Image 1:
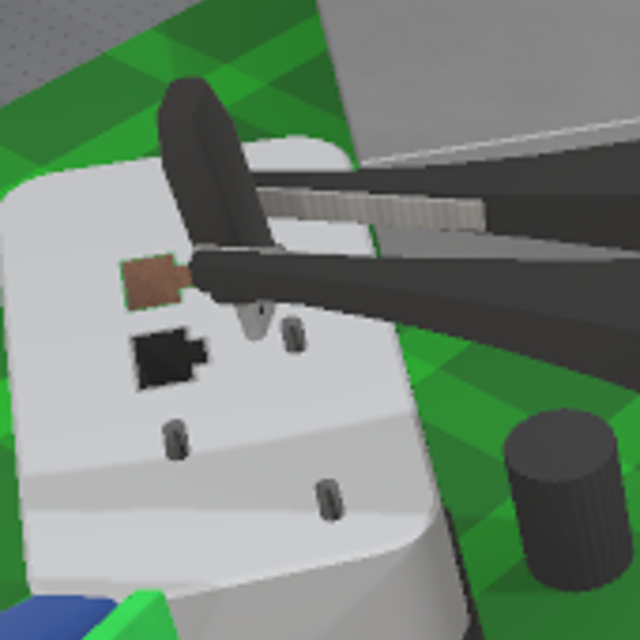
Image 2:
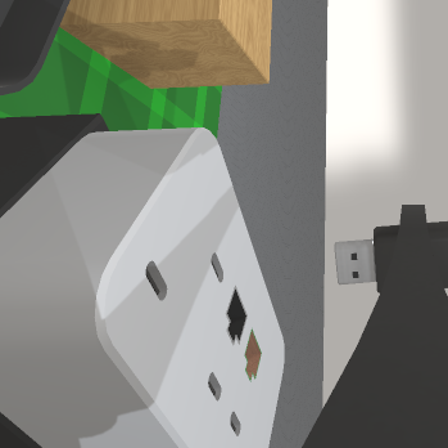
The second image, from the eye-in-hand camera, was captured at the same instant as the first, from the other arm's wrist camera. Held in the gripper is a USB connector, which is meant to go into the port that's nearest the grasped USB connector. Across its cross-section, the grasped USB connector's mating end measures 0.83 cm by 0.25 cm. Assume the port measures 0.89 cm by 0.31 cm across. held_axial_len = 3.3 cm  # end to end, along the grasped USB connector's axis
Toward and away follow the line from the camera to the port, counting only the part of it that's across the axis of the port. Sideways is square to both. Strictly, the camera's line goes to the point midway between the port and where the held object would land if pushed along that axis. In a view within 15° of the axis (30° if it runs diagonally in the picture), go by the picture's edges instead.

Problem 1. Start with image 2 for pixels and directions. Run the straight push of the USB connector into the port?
Not yet. Twist the USB connector 19° counterclockwise, as seen from its back end. Move the USB connector 1.3 mm down in the image and 1.2 mm closer to the camera. Then slide it straight in.
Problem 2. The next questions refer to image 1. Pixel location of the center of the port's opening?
(329, 499)
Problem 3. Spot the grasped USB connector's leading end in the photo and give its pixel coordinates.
(262, 321)
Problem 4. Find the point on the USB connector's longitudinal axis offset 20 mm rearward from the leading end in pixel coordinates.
(214, 189)
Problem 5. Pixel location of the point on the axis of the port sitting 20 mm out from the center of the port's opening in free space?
(296, 387)
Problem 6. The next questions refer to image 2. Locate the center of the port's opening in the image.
(156, 281)
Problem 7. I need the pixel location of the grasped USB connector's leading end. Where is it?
(336, 263)
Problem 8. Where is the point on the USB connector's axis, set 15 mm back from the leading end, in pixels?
(419, 256)
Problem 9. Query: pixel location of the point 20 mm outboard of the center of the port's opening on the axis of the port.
(272, 274)
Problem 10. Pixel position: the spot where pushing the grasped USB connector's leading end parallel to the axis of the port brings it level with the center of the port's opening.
(161, 273)
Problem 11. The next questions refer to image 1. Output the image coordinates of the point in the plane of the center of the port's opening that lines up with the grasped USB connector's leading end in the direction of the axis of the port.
(316, 502)
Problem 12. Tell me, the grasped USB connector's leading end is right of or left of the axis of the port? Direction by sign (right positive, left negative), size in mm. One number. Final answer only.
-1.7
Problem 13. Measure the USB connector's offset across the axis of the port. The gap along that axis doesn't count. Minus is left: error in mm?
-1.7 mm
